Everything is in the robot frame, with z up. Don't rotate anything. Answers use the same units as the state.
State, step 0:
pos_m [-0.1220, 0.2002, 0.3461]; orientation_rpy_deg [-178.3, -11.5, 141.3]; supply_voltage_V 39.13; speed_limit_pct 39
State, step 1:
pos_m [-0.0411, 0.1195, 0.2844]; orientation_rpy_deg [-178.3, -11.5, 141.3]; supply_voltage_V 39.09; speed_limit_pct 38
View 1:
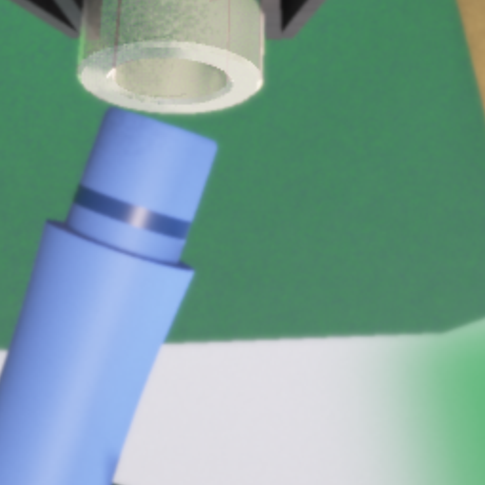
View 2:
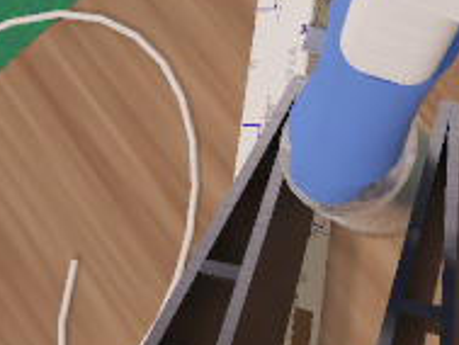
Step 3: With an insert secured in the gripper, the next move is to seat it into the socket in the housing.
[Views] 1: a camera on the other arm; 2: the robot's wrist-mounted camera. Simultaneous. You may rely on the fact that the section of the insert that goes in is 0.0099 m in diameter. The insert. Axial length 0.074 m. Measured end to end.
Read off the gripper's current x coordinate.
-0.0411 m
